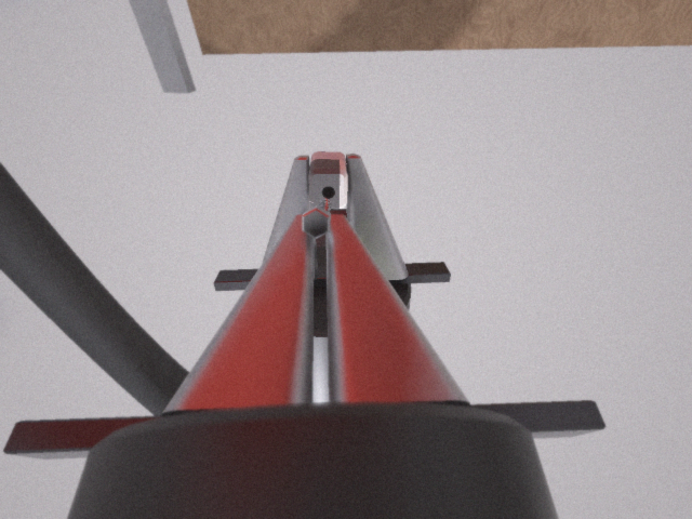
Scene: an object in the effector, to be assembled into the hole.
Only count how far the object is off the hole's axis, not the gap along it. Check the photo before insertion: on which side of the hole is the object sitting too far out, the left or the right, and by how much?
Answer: The left, 1.1 mm

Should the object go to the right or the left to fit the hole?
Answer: It should go to the right.

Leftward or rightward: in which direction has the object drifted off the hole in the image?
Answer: Leftward

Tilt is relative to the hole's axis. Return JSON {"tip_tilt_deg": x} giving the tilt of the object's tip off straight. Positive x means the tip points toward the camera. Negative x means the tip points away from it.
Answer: {"tip_tilt_deg": -17}

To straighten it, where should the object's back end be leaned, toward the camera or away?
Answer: It should be leaned away from the camera.

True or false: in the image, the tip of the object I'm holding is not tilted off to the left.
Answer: True

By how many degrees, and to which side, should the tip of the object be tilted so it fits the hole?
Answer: 4° to the left
